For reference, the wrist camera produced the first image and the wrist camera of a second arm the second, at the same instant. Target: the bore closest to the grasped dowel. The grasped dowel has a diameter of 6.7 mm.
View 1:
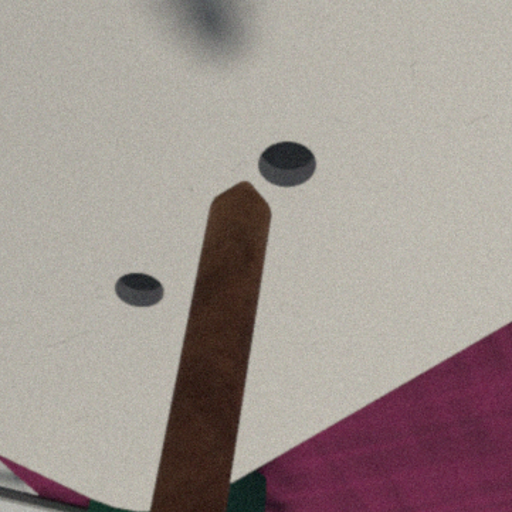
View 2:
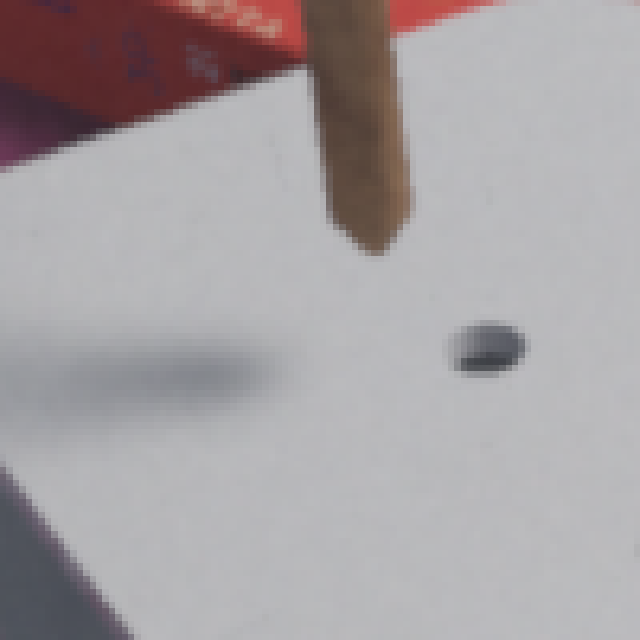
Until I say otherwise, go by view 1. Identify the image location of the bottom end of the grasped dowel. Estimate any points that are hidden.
(244, 187)
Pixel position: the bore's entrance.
(287, 164)
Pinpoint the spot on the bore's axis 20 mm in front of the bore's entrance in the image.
(278, 289)
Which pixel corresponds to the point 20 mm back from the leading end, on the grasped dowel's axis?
(220, 326)
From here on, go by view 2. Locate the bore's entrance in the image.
(485, 349)
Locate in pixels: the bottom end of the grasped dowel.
(376, 249)
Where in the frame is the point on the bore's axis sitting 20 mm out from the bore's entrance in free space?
(470, 144)
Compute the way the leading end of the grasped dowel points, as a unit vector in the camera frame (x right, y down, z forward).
[0.03, 0.78, 0.63]
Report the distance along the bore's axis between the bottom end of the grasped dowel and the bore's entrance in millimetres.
11.7 mm
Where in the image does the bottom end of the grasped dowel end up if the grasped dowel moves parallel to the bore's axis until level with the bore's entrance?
(387, 366)
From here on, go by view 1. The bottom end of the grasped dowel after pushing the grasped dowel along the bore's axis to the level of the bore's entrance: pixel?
(251, 116)
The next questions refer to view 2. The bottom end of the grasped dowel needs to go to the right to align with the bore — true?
Yes
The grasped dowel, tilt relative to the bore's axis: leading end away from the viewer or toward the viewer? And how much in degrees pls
3° away
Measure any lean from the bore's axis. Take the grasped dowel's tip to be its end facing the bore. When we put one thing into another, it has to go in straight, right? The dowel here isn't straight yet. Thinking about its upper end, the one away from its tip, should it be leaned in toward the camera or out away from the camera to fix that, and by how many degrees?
Out away from the camera, 3 degrees.
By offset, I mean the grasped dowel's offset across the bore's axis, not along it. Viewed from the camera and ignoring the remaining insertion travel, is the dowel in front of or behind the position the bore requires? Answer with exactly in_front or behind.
in_front
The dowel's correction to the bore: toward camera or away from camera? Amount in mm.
Away from camera, 1.3 mm.
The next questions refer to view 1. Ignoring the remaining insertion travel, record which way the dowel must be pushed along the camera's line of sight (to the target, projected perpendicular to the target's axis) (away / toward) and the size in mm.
Away, 6.7 mm
